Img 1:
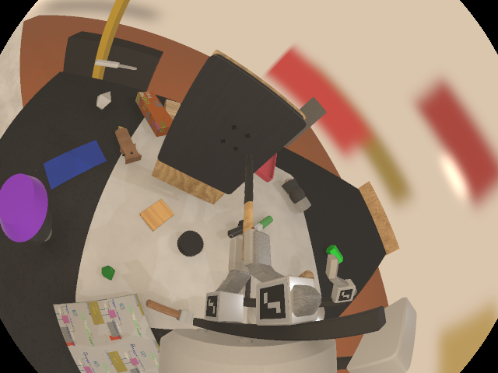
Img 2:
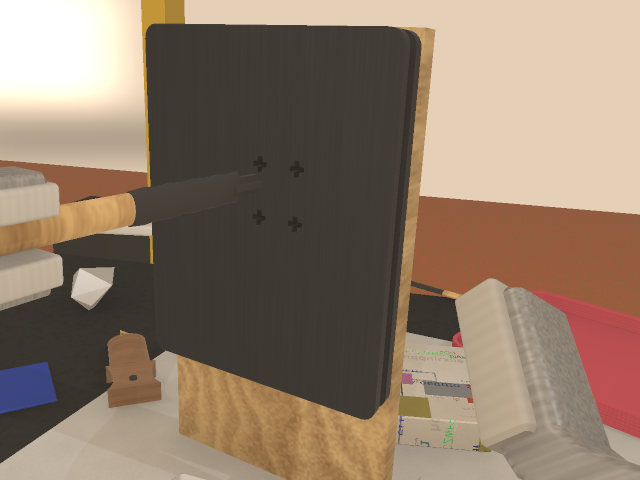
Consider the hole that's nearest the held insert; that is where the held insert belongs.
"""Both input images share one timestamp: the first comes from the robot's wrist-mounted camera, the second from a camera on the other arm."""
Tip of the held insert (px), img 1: (249,156)
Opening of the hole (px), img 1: (247,135)
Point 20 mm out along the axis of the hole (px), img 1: (246,148)
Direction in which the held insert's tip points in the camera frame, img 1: [0.01, -0.73, 0.68]
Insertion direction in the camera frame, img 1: [0.03, -0.75, 0.67]
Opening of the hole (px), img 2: (296,169)
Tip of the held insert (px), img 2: (255,182)
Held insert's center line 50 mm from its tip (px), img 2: (121,210)
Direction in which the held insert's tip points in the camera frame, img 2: [0.49, -0.20, 0.85]
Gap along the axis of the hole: 27.8 mm
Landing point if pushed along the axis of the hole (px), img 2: (305,170)
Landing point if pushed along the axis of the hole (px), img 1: (250,137)
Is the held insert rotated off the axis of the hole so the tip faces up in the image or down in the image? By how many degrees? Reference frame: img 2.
Down, 1°
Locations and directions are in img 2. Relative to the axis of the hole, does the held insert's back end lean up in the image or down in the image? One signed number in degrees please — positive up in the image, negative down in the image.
1
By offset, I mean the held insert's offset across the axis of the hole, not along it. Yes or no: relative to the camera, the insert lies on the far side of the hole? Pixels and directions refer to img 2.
No
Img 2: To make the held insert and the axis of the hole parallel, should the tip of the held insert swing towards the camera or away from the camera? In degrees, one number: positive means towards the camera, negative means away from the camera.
0
